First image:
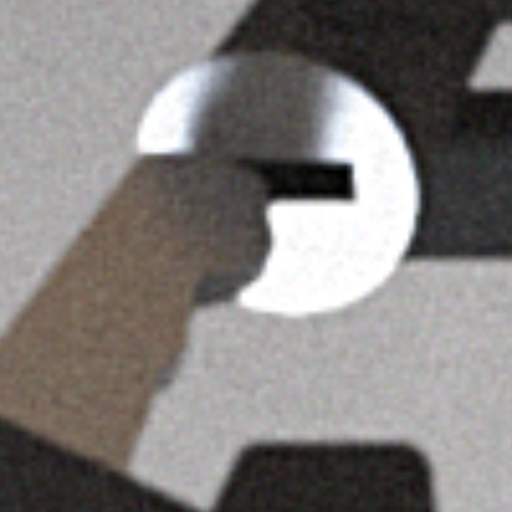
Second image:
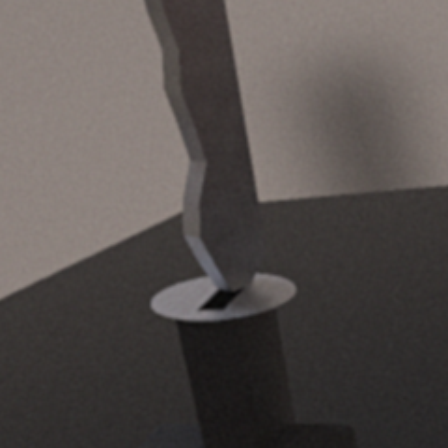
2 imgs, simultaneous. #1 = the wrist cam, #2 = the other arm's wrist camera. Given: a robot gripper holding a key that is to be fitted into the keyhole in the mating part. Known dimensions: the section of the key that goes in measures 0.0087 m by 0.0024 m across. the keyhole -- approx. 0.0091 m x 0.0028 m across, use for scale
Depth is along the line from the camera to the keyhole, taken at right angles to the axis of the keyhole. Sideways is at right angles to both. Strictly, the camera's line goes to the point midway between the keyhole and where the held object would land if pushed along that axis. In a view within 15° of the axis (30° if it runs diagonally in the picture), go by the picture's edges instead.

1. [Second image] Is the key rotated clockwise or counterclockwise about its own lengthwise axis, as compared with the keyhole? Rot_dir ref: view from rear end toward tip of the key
Clockwise

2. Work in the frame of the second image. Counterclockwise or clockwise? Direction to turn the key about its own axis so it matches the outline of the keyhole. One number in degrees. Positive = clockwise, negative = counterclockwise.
-29

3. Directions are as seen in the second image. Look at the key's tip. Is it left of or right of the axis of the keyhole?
Right

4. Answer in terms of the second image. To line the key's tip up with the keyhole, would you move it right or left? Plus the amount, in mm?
Left, 1.1 mm

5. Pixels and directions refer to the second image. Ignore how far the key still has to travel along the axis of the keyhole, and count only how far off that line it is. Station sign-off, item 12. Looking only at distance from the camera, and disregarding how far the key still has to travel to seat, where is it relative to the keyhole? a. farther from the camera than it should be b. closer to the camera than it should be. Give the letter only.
a

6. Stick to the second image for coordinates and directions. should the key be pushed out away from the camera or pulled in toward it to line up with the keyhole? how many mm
pulled in toward the camera, 2.3 mm
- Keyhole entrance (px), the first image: (276, 184)
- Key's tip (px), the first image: (229, 182)
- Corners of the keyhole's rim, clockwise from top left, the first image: (189, 159), (356, 159), (363, 208), (197, 208)
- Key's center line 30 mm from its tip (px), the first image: (62, 427)
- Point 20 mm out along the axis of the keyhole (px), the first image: (183, 337)
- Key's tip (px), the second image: (233, 286)
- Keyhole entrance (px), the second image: (224, 295)
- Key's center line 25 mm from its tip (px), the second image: (187, 36)
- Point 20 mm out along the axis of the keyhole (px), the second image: (185, 98)
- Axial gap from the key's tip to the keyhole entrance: 0.2 mm
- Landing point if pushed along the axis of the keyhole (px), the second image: (234, 287)
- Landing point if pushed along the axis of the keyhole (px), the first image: (229, 180)
